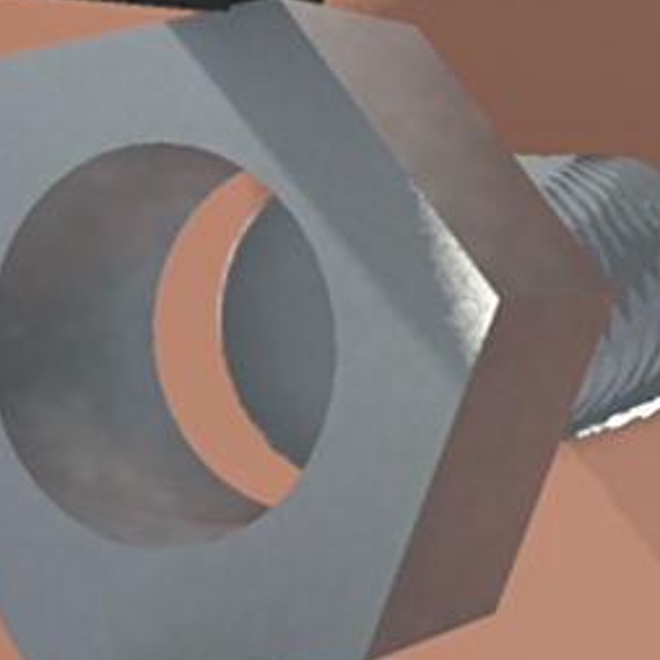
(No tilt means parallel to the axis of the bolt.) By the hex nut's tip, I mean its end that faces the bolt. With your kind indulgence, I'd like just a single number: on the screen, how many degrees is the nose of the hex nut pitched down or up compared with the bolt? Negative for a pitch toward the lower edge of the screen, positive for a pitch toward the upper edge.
-2°
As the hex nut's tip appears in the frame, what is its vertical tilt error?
Tip tilted down
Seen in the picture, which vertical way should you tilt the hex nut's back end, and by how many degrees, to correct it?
Down, 2°
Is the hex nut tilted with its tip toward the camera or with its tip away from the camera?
It's tilted 3° with its tip away from the camera.
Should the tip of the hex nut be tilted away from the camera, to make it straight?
No
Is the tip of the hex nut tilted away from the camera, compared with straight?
Yes
